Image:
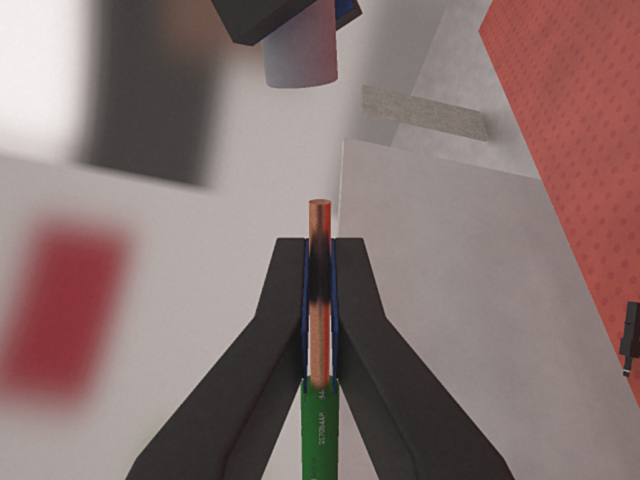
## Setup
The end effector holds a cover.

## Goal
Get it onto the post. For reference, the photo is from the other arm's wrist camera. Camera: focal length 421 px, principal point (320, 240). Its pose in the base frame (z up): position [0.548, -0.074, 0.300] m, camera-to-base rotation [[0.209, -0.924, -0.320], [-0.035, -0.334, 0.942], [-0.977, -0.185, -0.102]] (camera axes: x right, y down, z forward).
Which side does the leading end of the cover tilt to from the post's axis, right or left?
right

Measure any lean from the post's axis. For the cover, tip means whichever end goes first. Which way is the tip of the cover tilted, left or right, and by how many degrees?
Right, 4 degrees

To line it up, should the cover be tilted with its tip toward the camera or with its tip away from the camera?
Tilt it 10° with its tip toward the camera.

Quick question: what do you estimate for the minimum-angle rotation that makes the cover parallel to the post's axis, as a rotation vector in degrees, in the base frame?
[-2, 4, 10]

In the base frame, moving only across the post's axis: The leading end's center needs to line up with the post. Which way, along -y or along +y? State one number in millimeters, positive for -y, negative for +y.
1.5

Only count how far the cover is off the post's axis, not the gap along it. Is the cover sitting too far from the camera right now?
Yes

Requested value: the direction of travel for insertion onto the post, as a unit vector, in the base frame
[-0.98, 0.00, -0.21]

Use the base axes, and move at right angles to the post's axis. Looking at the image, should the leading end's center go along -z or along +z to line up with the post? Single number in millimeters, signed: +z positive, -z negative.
-3.7
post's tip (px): (319, 201)
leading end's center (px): (302, 82)
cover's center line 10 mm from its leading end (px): (297, 31)
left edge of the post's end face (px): (308, 201)
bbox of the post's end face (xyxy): [308, 199, 331, 204]
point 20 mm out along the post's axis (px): (319, 113)
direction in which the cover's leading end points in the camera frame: [0.07, 0.87, 0.49]
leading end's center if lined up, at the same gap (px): (319, 81)
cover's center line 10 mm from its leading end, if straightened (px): (301, 31)
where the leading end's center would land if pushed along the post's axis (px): (303, 200)
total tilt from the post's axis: 11°
